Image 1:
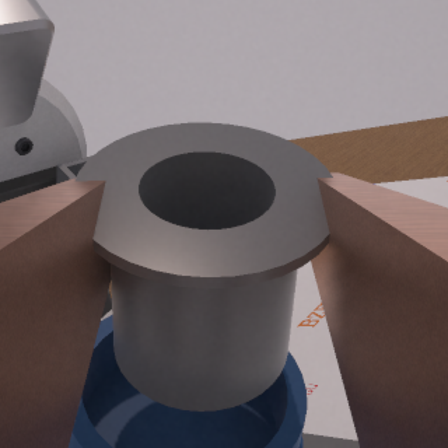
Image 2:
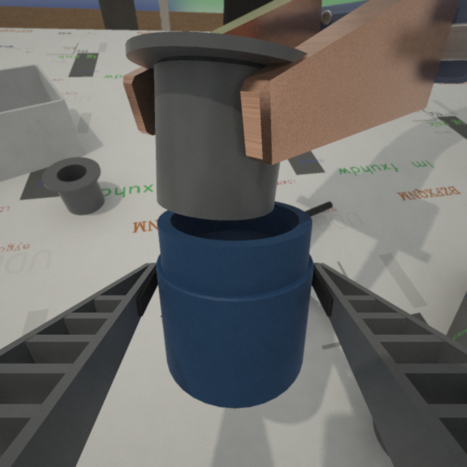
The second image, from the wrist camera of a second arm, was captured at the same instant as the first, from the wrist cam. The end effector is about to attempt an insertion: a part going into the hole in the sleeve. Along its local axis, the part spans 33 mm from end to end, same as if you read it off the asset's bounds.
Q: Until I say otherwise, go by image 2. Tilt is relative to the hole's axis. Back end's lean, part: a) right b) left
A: a
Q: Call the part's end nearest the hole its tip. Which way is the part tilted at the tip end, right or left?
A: Left
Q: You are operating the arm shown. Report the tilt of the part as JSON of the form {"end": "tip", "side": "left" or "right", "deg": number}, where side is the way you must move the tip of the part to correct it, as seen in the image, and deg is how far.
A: {"end": "tip", "side": "right", "deg": 5}
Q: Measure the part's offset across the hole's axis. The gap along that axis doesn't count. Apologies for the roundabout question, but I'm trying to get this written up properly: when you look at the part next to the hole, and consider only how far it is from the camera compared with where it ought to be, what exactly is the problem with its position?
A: It's too close to the camera
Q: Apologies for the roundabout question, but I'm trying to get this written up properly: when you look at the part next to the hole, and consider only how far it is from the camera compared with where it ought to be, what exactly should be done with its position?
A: Move it farther from the camera
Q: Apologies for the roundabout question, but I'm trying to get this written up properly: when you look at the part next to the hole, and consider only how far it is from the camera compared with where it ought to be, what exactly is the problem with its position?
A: It's too close to the camera
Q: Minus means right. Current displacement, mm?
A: 5.1 mm
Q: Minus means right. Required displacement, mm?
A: -5.1 mm
